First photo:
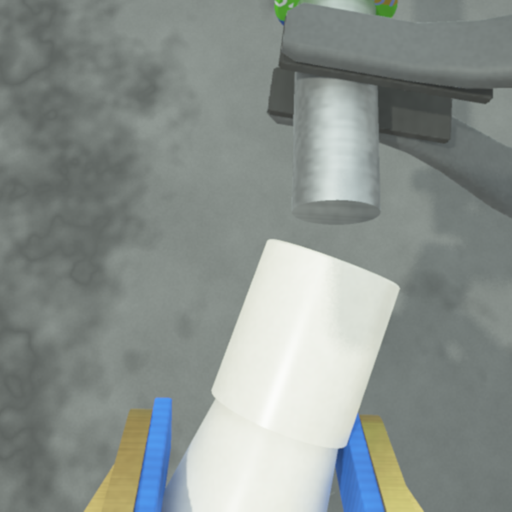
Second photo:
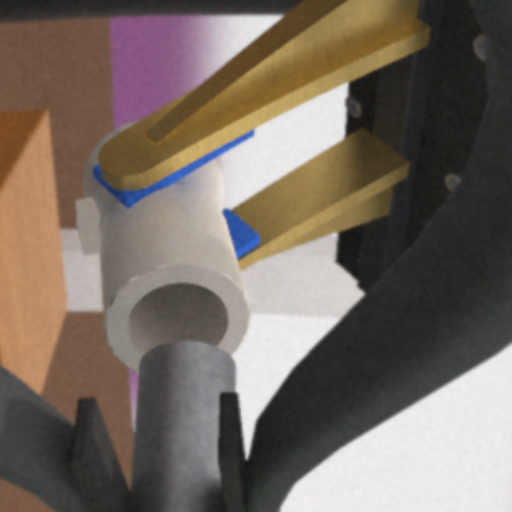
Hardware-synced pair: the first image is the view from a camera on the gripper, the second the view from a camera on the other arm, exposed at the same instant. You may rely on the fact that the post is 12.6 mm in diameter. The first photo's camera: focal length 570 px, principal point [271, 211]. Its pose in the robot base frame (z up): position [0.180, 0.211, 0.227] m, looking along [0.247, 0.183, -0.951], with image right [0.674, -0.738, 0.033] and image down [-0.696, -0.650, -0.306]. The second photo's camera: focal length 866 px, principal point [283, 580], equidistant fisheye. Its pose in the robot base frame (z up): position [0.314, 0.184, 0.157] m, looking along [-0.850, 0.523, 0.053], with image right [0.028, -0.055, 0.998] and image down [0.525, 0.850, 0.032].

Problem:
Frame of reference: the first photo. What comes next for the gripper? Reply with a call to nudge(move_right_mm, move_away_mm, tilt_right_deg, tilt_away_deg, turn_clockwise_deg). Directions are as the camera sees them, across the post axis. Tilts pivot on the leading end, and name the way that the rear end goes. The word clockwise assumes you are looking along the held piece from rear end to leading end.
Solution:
nudge(0.4, -1.6, 20, -7, 0)

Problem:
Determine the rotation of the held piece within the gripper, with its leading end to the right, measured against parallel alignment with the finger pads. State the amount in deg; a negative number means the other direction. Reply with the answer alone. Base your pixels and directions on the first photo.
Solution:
18

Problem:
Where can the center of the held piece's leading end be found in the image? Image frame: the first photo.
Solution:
[333, 263]

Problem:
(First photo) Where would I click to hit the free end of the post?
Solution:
[335, 213]

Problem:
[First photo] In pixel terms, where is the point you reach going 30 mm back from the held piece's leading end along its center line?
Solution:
[259, 470]

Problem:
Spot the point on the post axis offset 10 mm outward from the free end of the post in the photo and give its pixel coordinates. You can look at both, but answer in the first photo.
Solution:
[336, 282]

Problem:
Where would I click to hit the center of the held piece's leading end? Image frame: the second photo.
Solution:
[178, 324]

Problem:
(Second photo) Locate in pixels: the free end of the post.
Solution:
[187, 367]

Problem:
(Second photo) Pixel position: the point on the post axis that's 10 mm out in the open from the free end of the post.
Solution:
[191, 305]

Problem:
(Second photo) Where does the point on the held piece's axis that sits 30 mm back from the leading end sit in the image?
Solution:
[159, 216]

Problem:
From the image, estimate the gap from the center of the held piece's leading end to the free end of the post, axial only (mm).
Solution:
6.9 mm

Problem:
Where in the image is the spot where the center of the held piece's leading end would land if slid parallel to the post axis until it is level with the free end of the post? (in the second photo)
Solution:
[175, 368]

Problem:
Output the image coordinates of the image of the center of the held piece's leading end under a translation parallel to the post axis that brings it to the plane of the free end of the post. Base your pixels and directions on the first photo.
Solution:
[332, 216]
